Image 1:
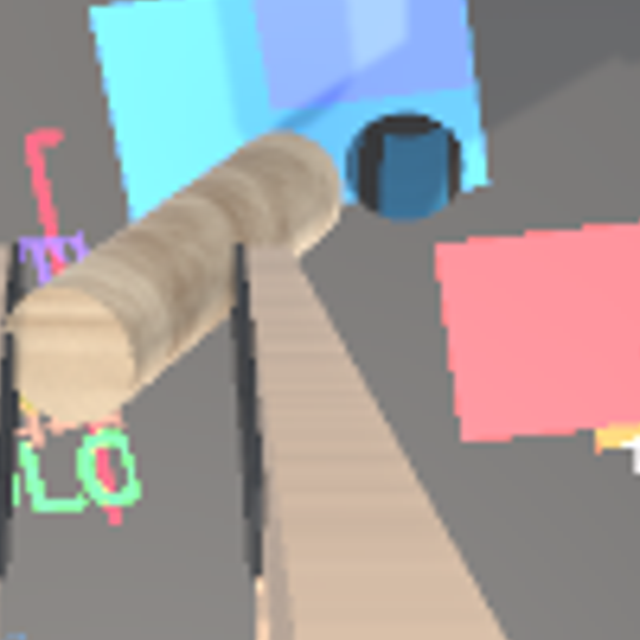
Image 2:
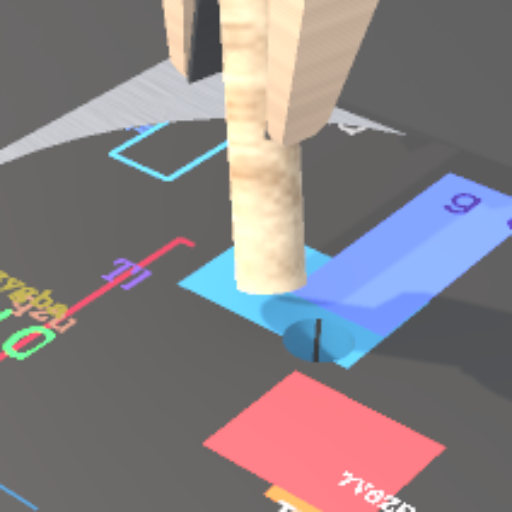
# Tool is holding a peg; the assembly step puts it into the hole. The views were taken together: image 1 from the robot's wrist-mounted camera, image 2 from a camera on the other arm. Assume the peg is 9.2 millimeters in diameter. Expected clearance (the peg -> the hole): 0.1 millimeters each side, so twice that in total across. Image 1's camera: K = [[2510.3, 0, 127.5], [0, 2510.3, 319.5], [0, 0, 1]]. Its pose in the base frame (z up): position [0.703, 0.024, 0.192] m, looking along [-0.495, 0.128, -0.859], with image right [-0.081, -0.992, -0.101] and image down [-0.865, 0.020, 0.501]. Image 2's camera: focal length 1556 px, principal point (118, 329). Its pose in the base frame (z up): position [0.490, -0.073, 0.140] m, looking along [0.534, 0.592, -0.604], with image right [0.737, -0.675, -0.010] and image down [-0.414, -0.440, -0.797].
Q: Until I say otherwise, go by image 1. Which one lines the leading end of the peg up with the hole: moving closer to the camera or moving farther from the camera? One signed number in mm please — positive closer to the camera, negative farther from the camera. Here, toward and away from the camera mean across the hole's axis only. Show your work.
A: Image 1: tip at (286, 188), hole at (404, 167)
Image 2: tip at (271, 284), hole at (318, 340)
Let g be the gap along the axis, d the offset away from image 1's camera, and s the offset to the right in image 1
s ≈ -9.0 mm
In image 1 it looks 1.7 mm out along the axis: 0.45 g + 0.89 d + 0.05 s = 1.7
In image 2 it looks 6.7 mm out along the axis: 0.8 g - 0.44 d - 0.42 s = 6.7
Solving: g = 3.9 mm, d = 0.4 mm
Answer: 0.4

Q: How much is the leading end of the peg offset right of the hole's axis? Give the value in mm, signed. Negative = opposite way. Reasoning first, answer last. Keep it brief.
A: Tip at (286, 188), hole at (404, 167)
Gap along the axis ≈ 4.0 mm
Pushed straight in, it lands at (288, 165)
Its miss has a component of 116.4 px left
Scale that way ≈ 12.96 px/mm
Offset = 116.4 / 12.96 = 9.0 mm
Answer: -9.0

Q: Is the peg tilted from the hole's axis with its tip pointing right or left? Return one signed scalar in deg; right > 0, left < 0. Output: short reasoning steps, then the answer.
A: Tip at (286, 188)
30 mm back along its center line: (124, 312)
If it were straight, that would be at (264, 396)
The difference has a component of 144.7 px left
At about 15.13 px/mm, that's 144.7 / 15.13 = 9.6 mm
Its rear end leans asin(9.6 / 30) = 19° that way, so its tip points right
Answer: 19

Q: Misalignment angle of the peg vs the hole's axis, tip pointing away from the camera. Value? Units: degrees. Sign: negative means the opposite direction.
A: 9

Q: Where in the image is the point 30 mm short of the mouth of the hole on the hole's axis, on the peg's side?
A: (402, 368)

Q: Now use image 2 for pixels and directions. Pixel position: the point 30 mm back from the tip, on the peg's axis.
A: (258, 54)

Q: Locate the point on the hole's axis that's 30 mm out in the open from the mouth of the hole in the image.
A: (336, 137)

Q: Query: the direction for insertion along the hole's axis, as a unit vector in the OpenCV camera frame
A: [0.01, 0.80, 0.60]

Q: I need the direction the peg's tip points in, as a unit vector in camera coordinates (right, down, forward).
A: [0.08, 0.95, 0.29]

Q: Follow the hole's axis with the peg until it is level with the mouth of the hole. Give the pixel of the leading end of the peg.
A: (270, 308)

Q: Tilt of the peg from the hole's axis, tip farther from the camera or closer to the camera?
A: Closer

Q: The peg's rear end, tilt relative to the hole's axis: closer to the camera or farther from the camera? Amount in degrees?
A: Farther, 20°
